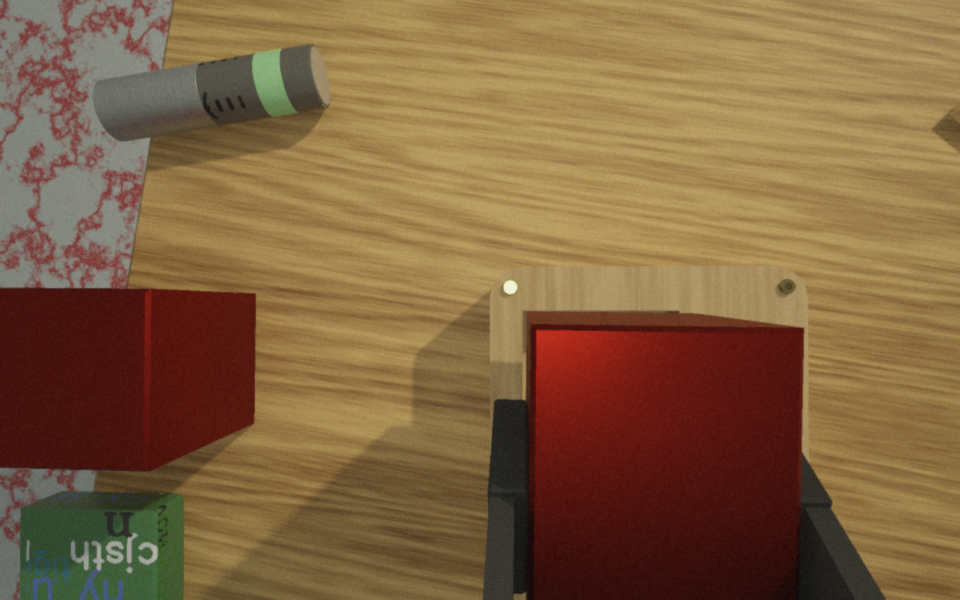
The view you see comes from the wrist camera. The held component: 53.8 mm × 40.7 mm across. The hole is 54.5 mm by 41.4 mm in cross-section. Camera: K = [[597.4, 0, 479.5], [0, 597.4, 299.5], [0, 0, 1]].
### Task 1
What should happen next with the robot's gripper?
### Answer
It's lined up and straight, so push it straight in.
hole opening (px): [600, 412]
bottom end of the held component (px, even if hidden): [608, 422]
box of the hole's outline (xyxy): [522, 310, 680, 517]
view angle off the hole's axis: 13°
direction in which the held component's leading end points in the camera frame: [0.07, -0.02, 1.00]
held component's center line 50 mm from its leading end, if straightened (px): [658, 483]
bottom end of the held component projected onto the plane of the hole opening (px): [601, 412]
